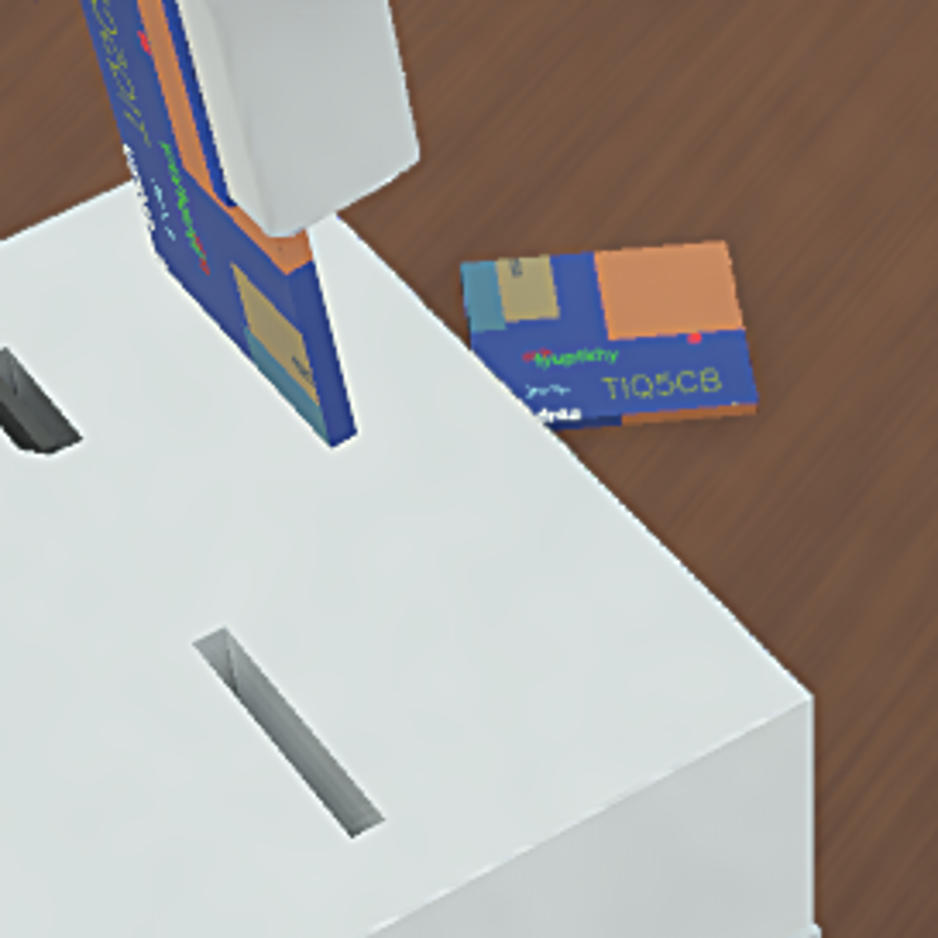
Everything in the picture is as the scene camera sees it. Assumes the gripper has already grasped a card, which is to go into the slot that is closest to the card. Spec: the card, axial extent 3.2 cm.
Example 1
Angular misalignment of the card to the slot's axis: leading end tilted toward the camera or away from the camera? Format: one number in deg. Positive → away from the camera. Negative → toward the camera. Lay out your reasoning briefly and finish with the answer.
Leading end at [255, 346]
20 mm back along its center line: [193, 122]
If it were straight, that would be at [216, 111]
The difference has a component of 5.8 px toward the camera
At about 9.81 px/mm, that's 5.8 / 9.81 = 0.6 mm
Its rear end leans asin(0.6 / 20) = 2° that way, so its leading end points away from the camera
Answer: 2

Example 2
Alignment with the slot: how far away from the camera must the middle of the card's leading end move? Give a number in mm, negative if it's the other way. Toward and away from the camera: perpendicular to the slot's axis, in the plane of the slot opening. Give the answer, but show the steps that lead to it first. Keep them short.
Leading end at [255, 346], slot at [286, 729]
Gap along the axis ≈ 41.5 mm
Pushed straight in, it lands at [321, 747]
Its miss has a component of 23.6 px toward the camera
Scale that way ≈ 9.59 px/mm
Offset = 23.6 / 9.59 = 2.5 mm
Answer: 2.5

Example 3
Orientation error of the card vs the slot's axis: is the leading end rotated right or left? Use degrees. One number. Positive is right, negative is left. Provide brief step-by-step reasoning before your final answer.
Leading end at [255, 346]
20 mm back along its center line: [193, 122]
If it were straight, that would be at [216, 111]
The difference has a component of 24.1 px left
At about 15.74 px/mm, that's 24.1 / 15.74 = 1.5 mm
Its rear end leans asin(1.5 / 20) = 4° that way, so its leading end points right
Answer: 4

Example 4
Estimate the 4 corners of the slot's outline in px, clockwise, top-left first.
[191, 643], [224, 626], [386, 820], [351, 838]

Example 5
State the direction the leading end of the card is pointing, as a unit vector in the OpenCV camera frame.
[0.20, 0.60, 0.78]

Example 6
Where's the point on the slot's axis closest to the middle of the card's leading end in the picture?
[215, 329]
